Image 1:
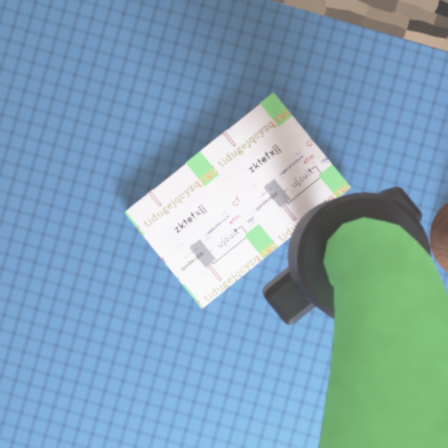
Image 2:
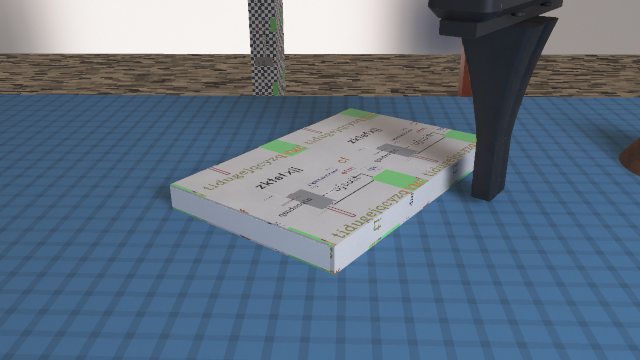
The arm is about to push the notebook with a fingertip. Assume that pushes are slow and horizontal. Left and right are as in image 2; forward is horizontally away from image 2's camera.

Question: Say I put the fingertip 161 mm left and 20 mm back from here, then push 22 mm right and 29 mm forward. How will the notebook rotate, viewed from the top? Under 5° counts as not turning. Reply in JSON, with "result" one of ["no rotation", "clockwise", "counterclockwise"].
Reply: {"result": "clockwise"}
